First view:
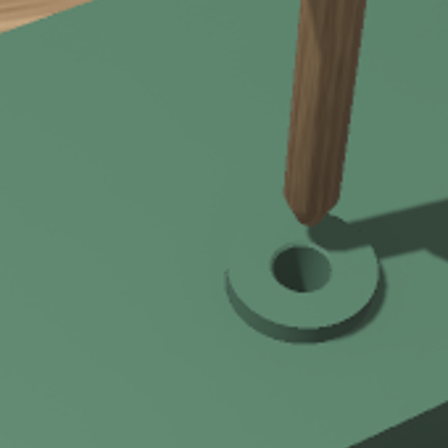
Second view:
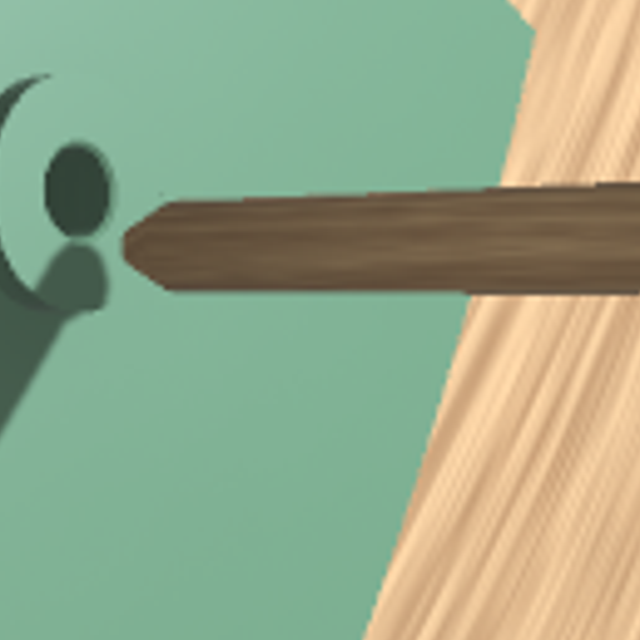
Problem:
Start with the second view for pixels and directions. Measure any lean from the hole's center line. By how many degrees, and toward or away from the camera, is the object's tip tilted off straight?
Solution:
3 degrees, toward the camera.
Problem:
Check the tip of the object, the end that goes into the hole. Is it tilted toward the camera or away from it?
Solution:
Toward the camera
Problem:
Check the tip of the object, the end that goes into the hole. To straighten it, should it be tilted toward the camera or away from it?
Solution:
Away from it
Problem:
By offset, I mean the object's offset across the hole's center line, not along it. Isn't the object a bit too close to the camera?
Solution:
No
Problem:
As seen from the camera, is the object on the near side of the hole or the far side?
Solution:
far
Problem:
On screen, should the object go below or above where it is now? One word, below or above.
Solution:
above
